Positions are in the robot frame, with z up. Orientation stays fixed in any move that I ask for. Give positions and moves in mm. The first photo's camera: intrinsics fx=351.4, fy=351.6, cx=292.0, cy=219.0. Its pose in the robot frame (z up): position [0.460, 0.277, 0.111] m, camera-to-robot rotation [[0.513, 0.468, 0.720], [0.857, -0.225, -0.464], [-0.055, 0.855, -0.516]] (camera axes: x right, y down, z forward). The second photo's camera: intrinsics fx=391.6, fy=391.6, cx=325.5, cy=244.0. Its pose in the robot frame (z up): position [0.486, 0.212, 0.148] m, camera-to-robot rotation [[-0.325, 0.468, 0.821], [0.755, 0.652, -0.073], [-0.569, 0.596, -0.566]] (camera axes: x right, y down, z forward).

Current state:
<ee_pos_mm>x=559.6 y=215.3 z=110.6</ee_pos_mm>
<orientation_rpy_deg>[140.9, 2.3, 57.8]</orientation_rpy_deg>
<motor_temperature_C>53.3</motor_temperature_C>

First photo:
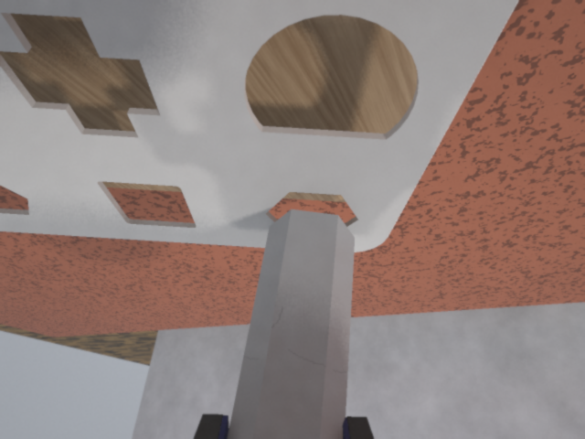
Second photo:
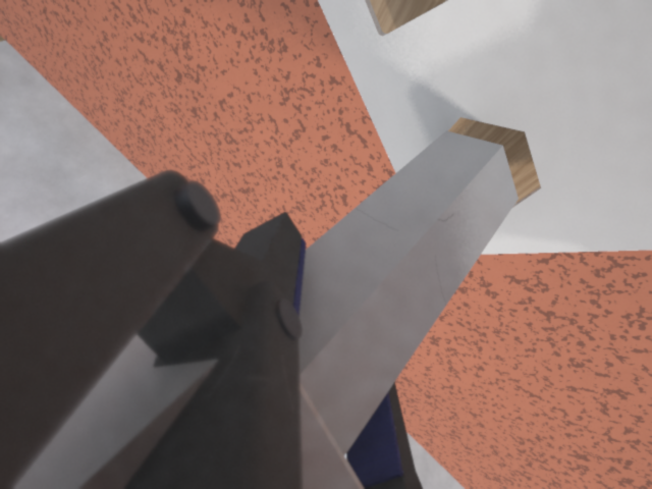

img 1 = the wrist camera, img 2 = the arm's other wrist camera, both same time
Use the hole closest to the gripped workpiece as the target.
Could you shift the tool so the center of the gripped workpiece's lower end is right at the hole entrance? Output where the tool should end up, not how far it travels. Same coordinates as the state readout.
x=556.4 y=216.9 z=106.1

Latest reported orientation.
[140.9, 2.3, 57.8]

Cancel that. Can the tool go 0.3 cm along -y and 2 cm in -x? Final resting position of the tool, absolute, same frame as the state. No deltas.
x=539.6 y=212.3 z=110.6
